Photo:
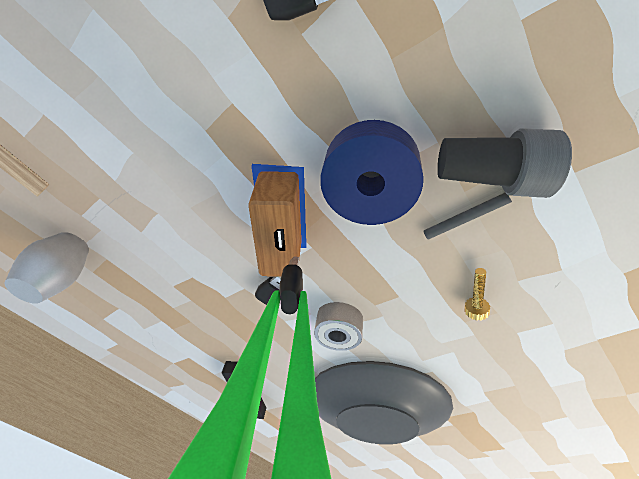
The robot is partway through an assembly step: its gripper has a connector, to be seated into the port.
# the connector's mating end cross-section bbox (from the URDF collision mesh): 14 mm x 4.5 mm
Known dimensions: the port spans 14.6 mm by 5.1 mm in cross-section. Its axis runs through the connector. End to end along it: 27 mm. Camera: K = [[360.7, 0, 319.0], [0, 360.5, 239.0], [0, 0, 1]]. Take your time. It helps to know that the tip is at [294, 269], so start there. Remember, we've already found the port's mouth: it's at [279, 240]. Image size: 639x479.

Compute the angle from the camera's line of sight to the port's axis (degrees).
40 degrees
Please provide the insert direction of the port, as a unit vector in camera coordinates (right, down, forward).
[0.03, -0.63, 0.77]
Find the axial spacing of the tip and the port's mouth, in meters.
0.0088 m
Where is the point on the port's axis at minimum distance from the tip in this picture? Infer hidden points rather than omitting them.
[277, 251]
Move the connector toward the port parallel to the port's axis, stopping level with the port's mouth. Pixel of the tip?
[296, 257]
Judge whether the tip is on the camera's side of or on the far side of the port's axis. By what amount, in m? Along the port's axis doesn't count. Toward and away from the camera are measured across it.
far side, 0.0096 m
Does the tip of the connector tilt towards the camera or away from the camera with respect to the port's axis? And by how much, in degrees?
away, 11 degrees
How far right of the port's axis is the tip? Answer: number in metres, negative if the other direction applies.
+0.0097
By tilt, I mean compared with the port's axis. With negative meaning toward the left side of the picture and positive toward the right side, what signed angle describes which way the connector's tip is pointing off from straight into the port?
+2°
